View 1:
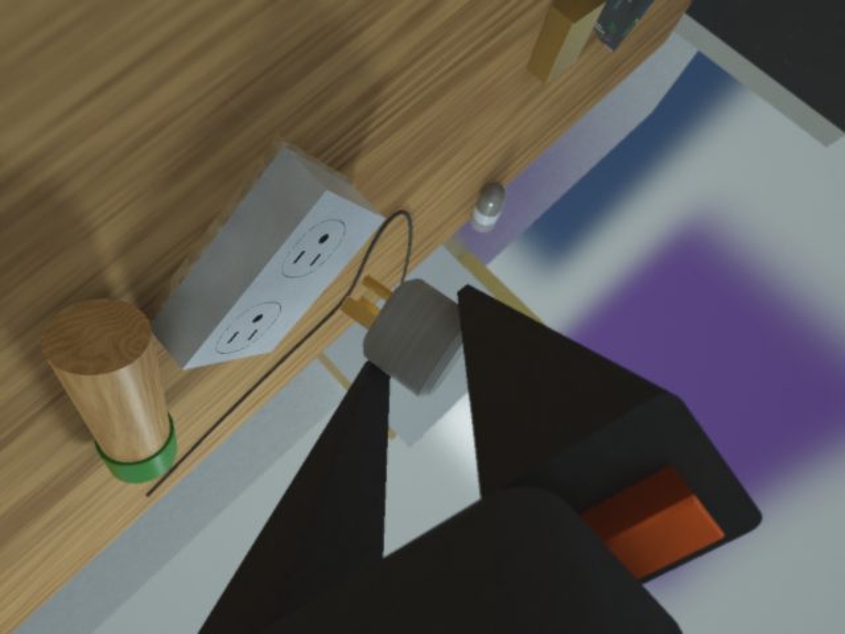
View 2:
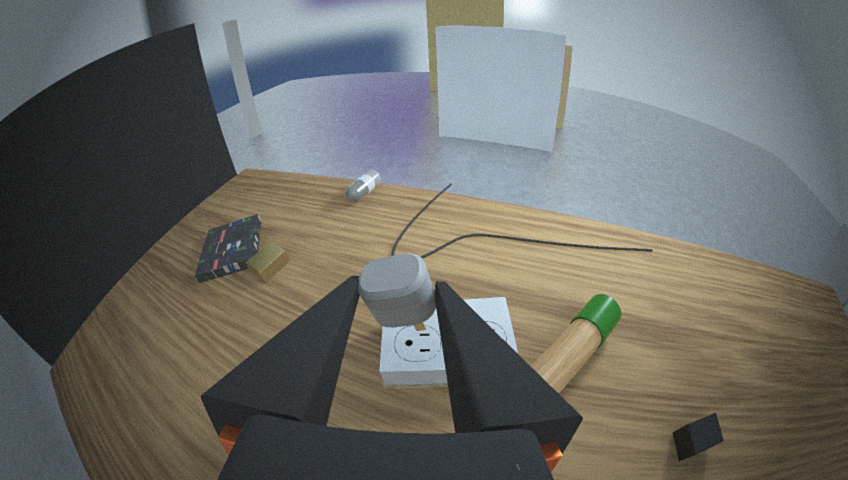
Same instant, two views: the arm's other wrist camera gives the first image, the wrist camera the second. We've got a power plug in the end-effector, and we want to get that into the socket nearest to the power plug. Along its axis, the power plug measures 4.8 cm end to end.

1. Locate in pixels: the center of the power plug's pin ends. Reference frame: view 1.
x=357, y=291

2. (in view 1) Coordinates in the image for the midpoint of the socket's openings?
x=314, y=249

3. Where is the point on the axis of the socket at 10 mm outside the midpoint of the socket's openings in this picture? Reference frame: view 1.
x=330, y=266

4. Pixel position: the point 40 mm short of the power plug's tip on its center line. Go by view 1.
x=437, y=348

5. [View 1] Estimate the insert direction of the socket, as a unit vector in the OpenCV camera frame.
[-0.69, -0.71, 0.16]

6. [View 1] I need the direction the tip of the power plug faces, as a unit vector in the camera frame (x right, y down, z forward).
[-0.80, -0.56, 0.21]

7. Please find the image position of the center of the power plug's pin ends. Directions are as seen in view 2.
x=413, y=322

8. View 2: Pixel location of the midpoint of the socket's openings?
x=417, y=342

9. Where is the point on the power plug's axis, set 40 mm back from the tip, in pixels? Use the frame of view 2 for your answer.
x=393, y=282

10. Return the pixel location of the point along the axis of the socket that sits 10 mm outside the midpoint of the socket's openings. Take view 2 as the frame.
x=416, y=335

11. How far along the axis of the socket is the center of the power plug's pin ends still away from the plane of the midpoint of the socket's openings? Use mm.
25.7 mm

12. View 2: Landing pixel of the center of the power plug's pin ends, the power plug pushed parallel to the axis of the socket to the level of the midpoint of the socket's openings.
x=416, y=342

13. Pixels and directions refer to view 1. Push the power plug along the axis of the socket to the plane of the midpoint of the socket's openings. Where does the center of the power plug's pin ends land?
x=316, y=248

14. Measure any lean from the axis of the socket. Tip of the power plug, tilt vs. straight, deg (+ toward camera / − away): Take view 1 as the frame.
-3°

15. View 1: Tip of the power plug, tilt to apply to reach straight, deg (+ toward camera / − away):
3°

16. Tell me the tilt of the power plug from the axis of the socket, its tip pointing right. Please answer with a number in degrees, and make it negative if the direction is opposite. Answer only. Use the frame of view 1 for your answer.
-10

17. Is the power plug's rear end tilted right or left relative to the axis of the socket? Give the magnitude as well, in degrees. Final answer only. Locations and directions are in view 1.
right, 10 degrees

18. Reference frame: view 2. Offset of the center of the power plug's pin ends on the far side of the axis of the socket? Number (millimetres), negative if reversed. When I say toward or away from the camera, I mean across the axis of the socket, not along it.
0.2
